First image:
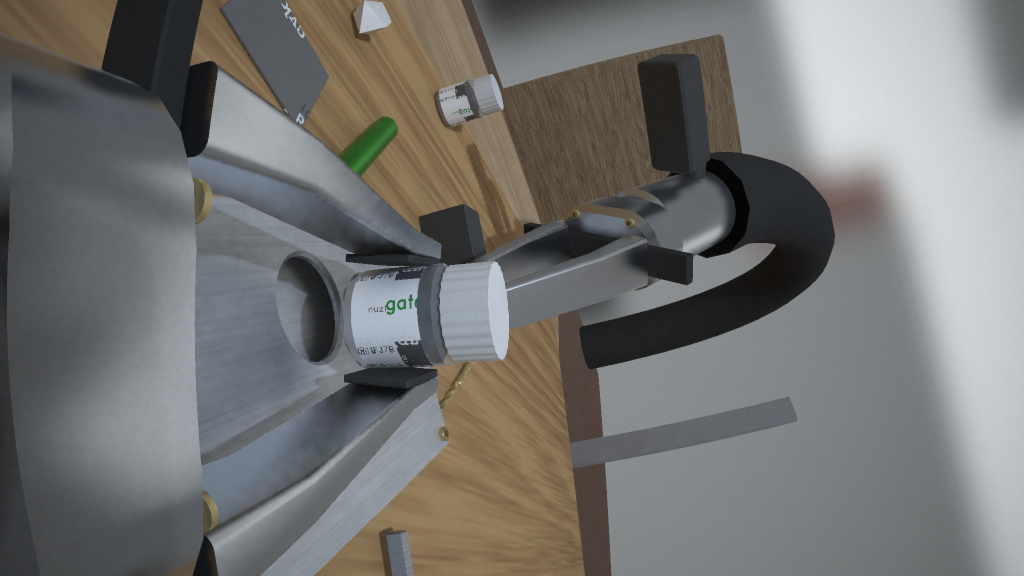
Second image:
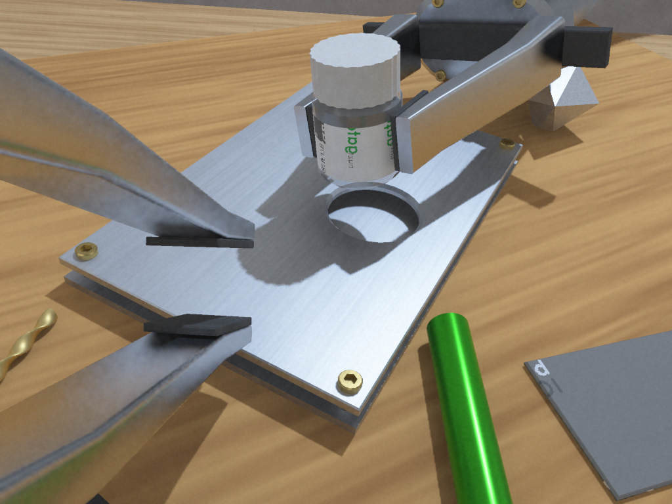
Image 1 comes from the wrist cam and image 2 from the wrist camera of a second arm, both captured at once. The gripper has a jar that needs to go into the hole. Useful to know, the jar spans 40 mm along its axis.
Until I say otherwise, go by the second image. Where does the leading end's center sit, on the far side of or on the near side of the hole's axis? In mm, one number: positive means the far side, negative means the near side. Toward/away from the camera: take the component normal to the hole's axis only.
1.6
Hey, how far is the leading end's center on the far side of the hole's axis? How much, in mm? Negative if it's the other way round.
1.6
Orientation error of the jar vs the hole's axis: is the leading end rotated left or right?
Right
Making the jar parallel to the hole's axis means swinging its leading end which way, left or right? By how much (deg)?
9.0° left
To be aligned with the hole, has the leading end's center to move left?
No
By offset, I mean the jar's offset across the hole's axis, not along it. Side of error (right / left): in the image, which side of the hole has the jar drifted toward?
Left
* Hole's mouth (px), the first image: (312, 307)
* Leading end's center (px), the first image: (359, 320)
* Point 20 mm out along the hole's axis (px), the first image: (371, 292)
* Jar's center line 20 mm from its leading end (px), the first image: (426, 315)
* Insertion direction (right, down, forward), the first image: [-0.95, 0.22, 0.22]
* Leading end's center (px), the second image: (360, 170)
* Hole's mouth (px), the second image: (374, 210)
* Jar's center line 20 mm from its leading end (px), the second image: (357, 113)
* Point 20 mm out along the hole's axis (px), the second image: (382, 159)
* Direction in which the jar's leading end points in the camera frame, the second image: [0.06, 0.77, 0.63]
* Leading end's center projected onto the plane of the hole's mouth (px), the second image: (355, 204)
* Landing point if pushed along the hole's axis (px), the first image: (319, 329)
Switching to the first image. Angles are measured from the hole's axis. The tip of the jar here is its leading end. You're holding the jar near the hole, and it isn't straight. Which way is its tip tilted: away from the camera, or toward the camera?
toward
